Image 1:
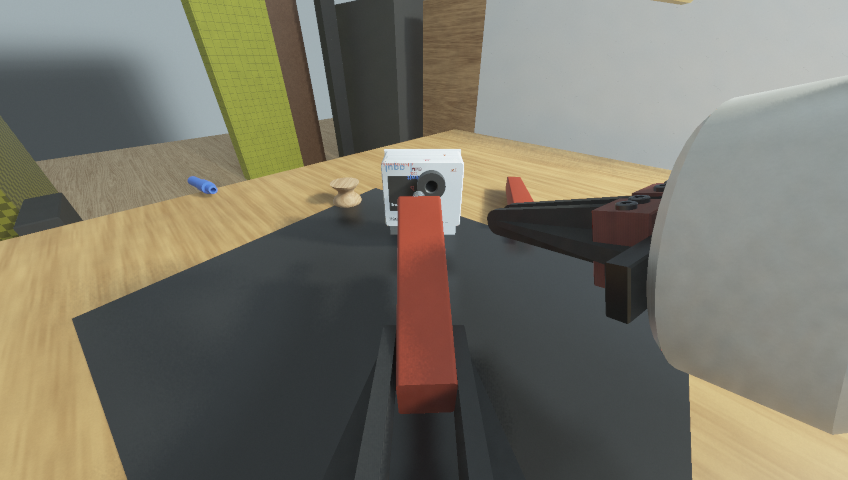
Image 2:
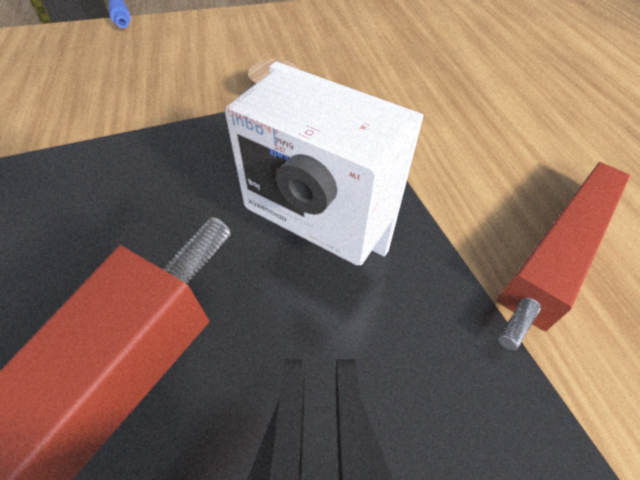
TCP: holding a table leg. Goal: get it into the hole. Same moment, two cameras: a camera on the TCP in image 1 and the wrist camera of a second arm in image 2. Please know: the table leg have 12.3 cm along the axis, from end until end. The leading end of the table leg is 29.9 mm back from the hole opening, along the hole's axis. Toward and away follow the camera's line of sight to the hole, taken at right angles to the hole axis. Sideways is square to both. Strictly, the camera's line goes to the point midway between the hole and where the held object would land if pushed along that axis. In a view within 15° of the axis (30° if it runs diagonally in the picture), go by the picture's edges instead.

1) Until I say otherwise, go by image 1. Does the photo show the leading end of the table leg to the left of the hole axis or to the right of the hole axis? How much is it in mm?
Left, 8.7 mm
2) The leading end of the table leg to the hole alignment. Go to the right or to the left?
Right
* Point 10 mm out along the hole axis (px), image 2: (284, 209)
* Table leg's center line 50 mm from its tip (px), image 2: (87, 373)
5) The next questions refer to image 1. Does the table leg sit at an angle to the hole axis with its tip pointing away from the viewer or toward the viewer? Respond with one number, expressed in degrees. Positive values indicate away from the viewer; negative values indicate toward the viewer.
-2.4
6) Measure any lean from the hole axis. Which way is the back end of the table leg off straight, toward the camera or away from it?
Away from the camera, by 2.4°.
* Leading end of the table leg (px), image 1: (418, 196)
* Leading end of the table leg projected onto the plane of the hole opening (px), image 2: (279, 168)
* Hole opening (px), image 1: (431, 187)
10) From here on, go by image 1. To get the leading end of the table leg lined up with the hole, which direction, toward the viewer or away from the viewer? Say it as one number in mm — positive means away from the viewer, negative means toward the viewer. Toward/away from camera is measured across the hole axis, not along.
6.0
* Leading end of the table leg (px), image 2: (220, 226)
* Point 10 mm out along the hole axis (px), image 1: (431, 192)
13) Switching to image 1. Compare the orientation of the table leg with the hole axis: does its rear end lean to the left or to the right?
Right
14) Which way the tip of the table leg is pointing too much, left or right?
It points too much to the left.
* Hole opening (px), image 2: (301, 191)
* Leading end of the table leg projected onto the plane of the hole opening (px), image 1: (419, 179)
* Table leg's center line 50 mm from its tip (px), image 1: (420, 243)
